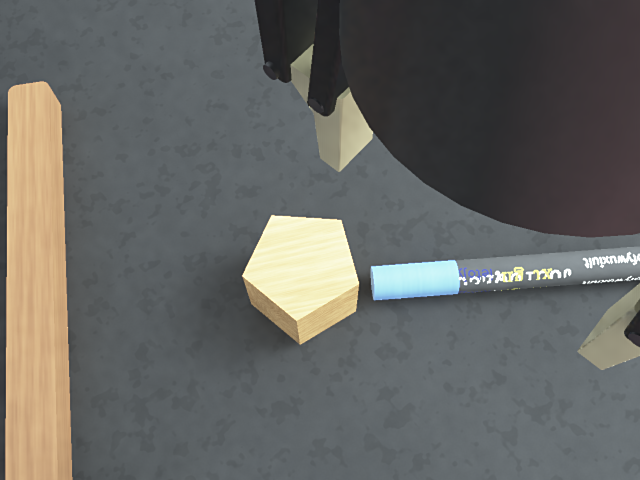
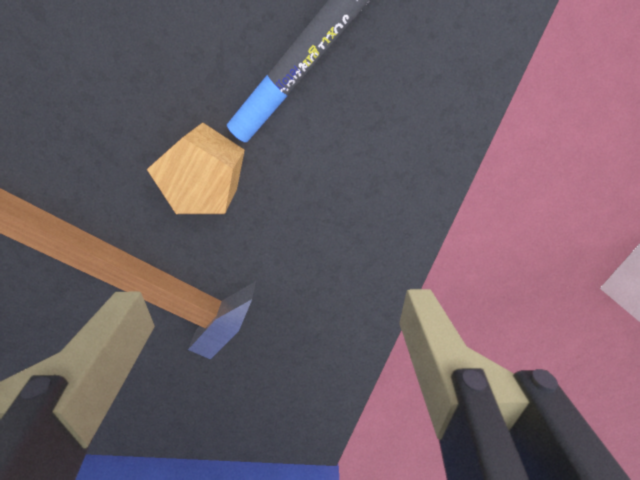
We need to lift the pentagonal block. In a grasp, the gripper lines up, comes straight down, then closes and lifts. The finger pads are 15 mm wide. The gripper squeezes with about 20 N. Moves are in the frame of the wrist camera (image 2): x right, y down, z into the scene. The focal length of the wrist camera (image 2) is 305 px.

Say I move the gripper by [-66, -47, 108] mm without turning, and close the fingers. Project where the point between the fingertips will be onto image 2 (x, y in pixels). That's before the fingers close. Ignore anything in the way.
[200, 201]

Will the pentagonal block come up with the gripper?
Yes

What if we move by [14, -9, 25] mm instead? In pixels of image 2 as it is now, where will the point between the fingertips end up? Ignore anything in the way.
[322, 272]

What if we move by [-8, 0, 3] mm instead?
[253, 306]
